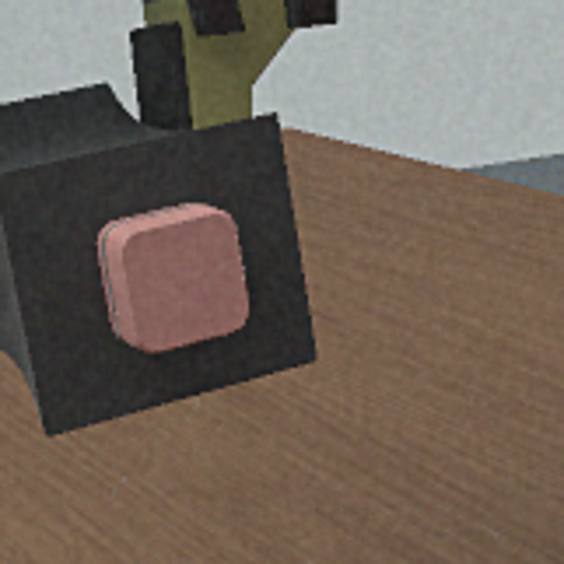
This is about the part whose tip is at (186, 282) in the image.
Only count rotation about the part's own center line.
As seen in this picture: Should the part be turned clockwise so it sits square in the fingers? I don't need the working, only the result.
Yes
